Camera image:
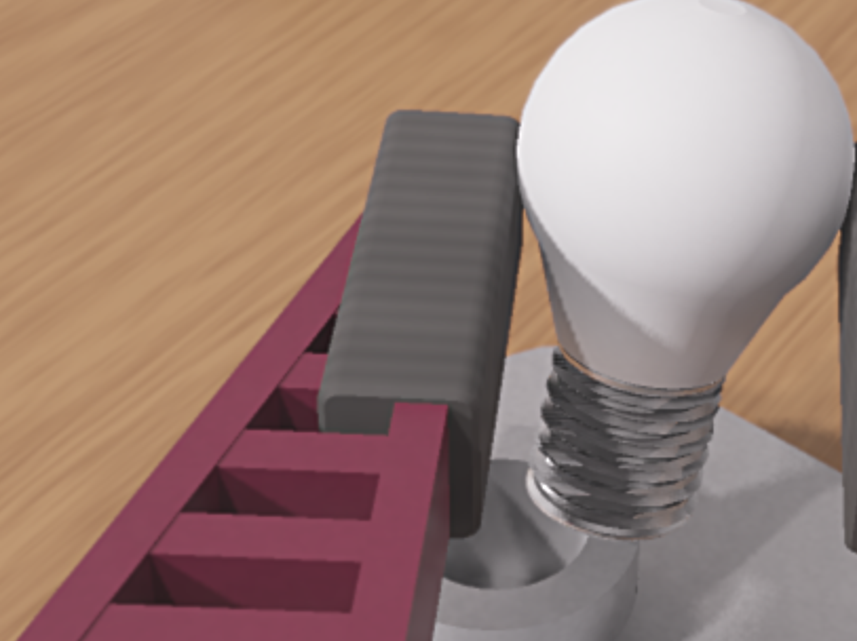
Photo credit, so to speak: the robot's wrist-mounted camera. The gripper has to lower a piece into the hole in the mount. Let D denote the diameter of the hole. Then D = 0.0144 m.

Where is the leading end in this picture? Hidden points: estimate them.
x=609, y=497
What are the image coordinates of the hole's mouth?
x=499, y=522
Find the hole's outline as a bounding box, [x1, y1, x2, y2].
[407, 458, 589, 589]
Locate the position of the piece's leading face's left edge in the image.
x=525, y=484
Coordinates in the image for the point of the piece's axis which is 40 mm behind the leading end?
x=716, y=34
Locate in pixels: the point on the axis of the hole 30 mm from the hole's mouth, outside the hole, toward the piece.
x=504, y=231
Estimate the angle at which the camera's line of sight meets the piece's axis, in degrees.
60°
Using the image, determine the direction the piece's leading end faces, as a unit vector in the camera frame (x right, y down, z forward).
[-0.24, 0.91, 0.33]
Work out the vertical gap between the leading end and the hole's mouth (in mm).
3.5 mm
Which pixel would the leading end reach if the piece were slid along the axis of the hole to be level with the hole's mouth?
x=607, y=528
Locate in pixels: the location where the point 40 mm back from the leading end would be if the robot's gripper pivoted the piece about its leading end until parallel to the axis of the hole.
x=633, y=88
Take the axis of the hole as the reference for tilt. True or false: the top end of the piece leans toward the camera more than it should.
False
